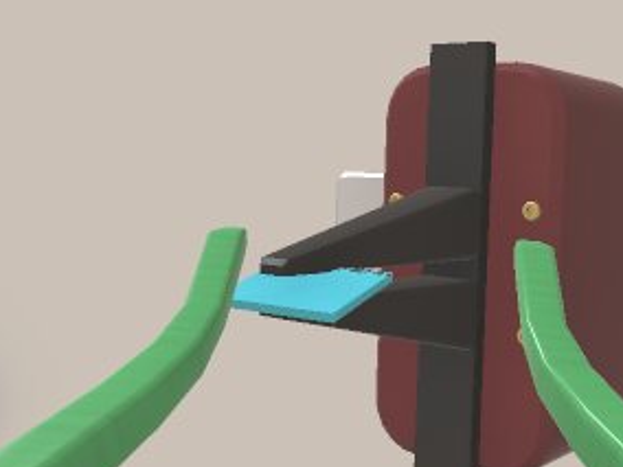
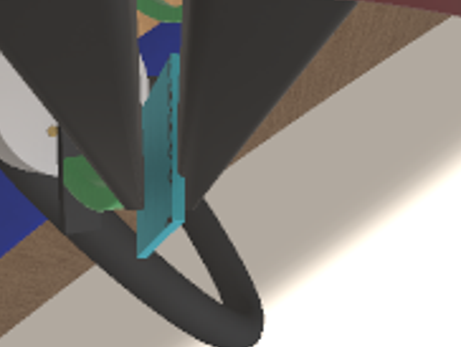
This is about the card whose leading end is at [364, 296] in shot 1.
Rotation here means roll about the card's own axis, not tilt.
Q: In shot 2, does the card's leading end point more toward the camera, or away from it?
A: away
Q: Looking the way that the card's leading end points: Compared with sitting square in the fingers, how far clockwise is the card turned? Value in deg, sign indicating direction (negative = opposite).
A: 16
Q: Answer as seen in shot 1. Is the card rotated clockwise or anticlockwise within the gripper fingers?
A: anticlockwise
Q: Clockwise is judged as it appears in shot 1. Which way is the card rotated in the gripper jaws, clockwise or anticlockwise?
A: anticlockwise
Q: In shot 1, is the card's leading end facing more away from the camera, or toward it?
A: toward
